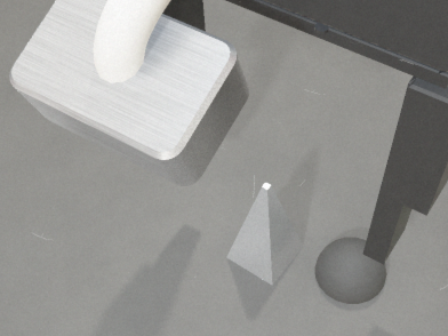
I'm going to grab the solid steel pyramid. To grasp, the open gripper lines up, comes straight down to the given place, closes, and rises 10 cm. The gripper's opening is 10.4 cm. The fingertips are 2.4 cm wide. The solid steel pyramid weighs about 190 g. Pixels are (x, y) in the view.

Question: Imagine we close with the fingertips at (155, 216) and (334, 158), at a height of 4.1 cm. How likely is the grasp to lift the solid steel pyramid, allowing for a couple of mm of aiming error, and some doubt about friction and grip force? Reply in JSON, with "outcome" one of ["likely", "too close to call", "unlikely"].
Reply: {"outcome": "unlikely"}
